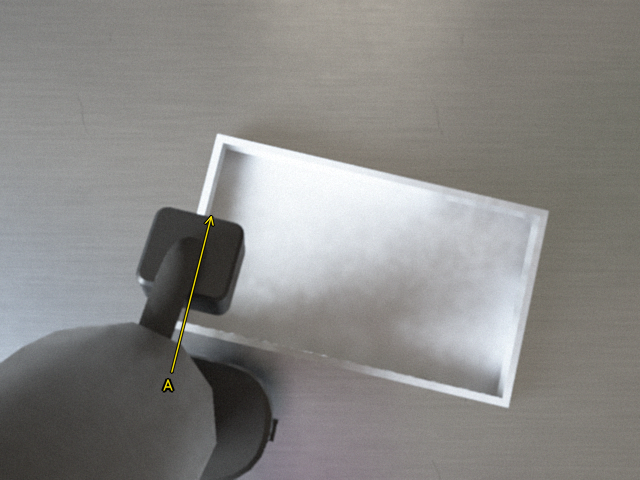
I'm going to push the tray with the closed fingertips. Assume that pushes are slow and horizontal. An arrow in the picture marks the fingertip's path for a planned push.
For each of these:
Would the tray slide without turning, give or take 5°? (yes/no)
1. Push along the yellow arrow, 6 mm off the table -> no
